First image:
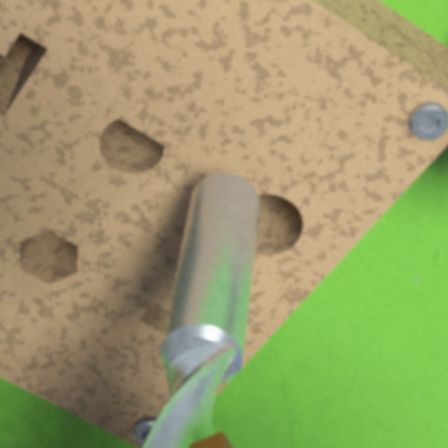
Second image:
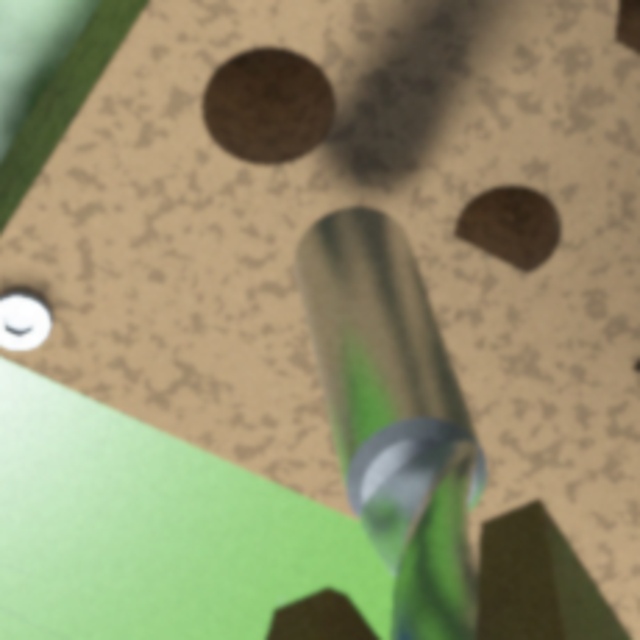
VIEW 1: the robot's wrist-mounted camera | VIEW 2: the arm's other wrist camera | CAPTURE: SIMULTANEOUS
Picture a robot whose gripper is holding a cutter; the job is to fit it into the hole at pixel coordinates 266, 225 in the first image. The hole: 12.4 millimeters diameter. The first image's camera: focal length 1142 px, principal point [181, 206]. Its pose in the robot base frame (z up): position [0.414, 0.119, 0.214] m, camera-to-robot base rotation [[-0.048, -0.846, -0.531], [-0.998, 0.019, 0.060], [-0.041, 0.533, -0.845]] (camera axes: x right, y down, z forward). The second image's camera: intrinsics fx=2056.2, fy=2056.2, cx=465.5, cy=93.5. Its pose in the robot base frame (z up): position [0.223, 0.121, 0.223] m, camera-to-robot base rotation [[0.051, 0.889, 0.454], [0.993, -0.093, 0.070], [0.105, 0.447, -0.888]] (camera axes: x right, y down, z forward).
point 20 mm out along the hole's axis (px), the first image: [269, 297]
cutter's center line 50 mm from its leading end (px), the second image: [450, 592]
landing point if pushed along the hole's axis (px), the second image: [346, 204]
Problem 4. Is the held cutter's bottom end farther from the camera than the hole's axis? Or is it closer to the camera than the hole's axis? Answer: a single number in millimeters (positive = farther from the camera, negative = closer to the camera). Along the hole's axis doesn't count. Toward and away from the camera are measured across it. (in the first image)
-11.0
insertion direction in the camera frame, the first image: [0.04, -0.53, 0.85]
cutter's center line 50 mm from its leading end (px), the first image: [189, 434]
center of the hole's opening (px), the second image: [268, 107]
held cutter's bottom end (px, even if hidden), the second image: [351, 254]
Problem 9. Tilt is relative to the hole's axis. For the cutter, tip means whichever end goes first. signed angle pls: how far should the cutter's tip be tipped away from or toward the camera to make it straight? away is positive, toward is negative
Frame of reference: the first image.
+3°
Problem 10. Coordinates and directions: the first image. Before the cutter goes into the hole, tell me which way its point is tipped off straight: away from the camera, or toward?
Toward
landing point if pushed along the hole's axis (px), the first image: [226, 169]
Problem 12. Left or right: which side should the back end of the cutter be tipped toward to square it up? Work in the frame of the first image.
Right
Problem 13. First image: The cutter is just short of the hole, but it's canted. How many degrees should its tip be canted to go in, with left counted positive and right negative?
+5°
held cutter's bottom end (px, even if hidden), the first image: [226, 198]
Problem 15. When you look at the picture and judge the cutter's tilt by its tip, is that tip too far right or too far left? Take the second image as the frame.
The tip is too far left.
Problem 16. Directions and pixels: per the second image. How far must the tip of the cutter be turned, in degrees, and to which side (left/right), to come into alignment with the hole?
5 degrees, right
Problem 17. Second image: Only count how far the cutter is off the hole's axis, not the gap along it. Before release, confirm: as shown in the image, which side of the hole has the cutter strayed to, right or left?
Right
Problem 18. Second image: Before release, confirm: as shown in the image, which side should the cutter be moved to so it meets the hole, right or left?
Left
